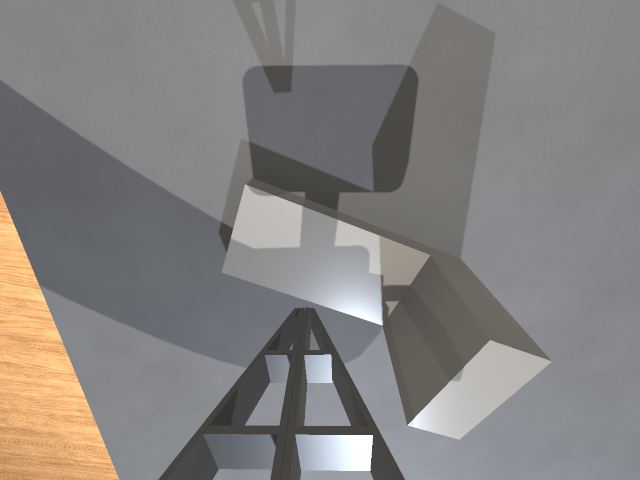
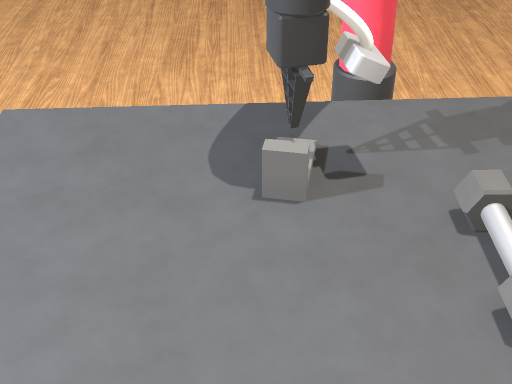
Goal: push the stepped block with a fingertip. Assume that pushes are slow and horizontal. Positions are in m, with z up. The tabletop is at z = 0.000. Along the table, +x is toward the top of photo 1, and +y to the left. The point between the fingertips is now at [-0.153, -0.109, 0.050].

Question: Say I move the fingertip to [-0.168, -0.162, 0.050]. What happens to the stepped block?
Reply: It slides along with almost no turn.
